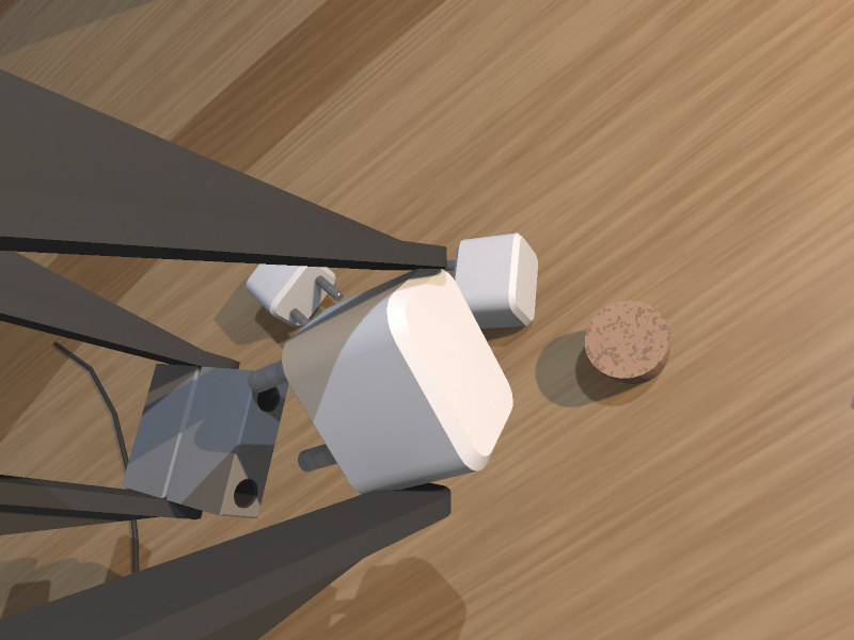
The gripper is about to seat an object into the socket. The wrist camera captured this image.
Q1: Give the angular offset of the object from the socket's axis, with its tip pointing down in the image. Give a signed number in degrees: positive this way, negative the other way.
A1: 19

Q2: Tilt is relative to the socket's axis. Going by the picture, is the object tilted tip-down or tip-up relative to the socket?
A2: tip-down

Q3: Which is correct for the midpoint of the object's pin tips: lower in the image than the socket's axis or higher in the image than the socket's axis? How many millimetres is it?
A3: higher, 5 mm

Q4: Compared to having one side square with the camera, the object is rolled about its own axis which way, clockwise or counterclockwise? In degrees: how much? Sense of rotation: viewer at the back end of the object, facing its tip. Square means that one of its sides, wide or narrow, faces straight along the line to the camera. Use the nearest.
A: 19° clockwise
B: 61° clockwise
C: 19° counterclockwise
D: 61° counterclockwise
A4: C

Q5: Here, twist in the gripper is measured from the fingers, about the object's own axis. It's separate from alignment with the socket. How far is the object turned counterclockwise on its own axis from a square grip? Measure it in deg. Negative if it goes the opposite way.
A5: 23

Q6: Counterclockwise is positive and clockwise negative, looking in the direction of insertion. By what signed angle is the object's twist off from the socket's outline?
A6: +43°

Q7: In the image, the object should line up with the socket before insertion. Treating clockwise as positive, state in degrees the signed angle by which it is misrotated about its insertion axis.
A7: -43°

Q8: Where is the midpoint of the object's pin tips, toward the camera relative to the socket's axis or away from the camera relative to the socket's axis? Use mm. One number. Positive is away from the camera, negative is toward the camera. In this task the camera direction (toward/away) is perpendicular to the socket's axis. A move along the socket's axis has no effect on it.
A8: 1

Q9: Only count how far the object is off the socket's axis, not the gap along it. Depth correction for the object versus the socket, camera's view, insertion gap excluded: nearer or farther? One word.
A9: nearer

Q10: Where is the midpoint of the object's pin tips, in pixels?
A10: x=279, y=422

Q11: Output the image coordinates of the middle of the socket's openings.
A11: x=257, y=445

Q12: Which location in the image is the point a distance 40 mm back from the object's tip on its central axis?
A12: x=445, y=366

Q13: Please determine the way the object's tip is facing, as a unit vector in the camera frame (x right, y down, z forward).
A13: [-0.81, 0.32, 0.50]

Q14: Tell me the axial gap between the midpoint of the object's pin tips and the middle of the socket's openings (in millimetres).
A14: 4 mm

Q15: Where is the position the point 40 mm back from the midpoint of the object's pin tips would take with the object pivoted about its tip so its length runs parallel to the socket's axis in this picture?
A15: x=442, y=446

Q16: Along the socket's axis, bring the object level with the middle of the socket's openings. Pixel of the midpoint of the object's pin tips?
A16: x=266, y=420
